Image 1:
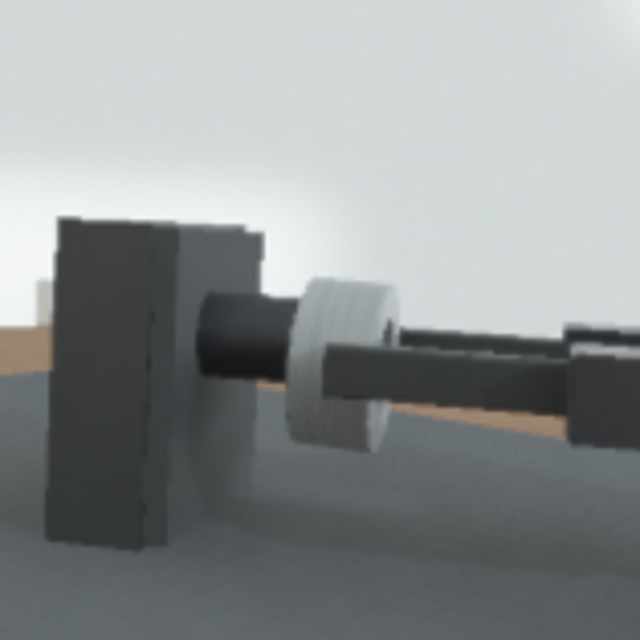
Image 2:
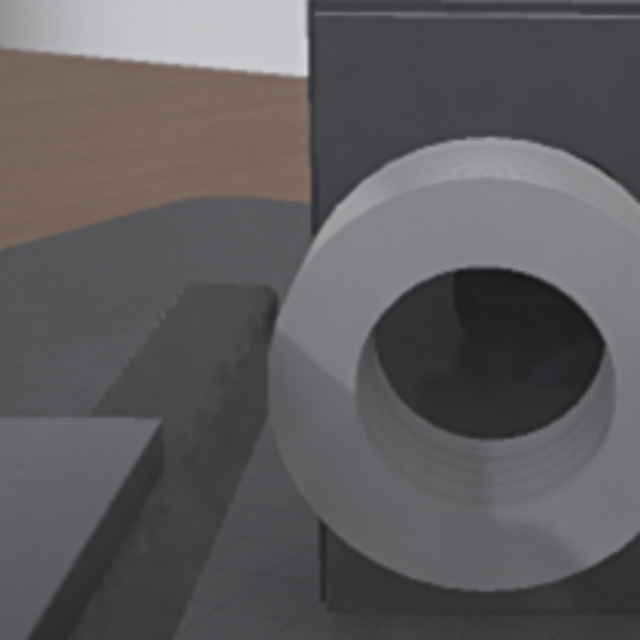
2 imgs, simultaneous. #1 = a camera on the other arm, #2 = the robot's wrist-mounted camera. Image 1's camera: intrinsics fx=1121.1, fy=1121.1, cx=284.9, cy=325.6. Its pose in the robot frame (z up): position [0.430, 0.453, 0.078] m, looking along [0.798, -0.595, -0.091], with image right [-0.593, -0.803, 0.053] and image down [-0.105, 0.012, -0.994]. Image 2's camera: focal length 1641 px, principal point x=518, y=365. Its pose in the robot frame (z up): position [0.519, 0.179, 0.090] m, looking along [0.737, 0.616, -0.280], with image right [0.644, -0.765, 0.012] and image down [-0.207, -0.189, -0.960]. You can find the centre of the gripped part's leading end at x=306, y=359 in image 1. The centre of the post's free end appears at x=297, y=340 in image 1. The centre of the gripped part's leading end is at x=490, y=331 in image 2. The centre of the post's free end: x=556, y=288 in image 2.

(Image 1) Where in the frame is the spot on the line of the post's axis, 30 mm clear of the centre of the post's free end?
x=418, y=349
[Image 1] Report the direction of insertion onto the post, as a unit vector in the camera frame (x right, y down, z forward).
[-0.97, -0.07, 0.21]
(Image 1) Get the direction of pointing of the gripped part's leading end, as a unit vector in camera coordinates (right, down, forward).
[-0.97, -0.11, 0.23]
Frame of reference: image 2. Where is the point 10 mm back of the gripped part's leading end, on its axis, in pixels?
x=488, y=361
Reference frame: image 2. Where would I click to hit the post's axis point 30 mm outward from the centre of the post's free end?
x=569, y=368
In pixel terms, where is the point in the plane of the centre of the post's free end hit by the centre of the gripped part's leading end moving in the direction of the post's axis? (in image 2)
x=490, y=321
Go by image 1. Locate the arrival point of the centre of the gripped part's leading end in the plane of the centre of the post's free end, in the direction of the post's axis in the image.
x=290, y=358
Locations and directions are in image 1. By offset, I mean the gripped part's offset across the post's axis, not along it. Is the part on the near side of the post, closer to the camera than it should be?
Yes
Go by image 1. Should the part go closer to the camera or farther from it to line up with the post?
Farther
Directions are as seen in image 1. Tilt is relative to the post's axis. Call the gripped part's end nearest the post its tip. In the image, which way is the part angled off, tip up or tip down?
Tip up
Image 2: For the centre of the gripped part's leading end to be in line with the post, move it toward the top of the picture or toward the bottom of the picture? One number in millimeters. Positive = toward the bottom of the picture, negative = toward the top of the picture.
-3.6
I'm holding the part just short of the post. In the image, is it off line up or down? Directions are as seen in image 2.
down
